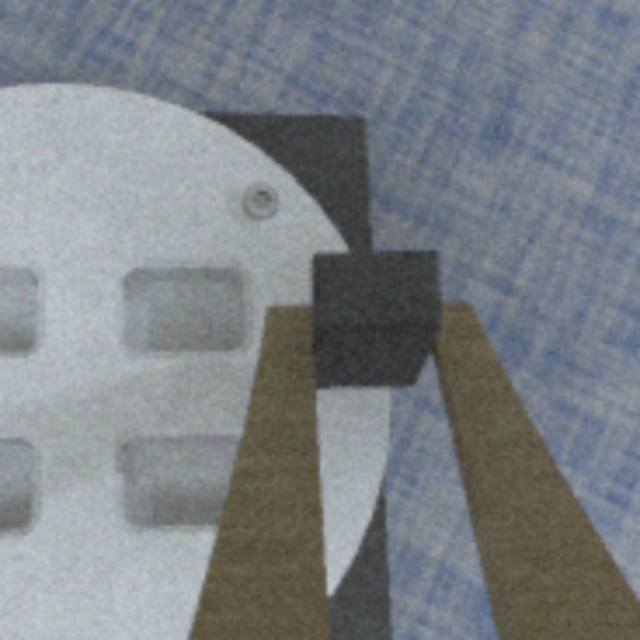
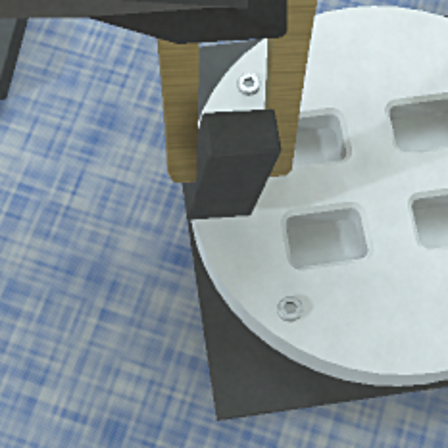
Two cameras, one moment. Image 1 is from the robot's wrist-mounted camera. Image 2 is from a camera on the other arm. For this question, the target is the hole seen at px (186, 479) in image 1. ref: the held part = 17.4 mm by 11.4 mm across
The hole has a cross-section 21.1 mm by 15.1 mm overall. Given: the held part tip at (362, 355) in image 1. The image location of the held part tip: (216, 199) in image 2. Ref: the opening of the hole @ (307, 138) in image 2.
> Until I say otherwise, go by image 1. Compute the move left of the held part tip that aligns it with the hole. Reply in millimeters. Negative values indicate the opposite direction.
28.2
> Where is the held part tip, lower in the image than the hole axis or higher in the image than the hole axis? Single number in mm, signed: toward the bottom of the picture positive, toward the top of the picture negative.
-20.0
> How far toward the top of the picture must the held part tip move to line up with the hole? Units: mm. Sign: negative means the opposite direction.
-20.0
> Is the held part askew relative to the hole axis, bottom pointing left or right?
Right
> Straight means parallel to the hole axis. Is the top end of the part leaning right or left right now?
Left
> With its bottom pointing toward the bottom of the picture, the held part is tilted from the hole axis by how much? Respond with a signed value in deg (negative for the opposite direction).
0
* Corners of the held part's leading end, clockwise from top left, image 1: (314, 328), (407, 326), (410, 382), (316, 384)
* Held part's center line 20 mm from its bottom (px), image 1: (368, 326)
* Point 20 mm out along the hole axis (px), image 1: (194, 464)
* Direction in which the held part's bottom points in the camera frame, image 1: [-0.02, 0.26, 0.96]
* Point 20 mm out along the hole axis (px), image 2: (313, 105)
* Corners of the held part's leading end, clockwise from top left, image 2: (185, 184), (242, 180), (248, 214), (190, 218)
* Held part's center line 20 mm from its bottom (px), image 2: (228, 168)
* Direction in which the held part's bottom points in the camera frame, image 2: [-0.14, 0.40, 0.91]
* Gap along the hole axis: 10.1 mm
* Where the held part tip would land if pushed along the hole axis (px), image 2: (216, 213)
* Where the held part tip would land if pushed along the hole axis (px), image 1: (351, 367)
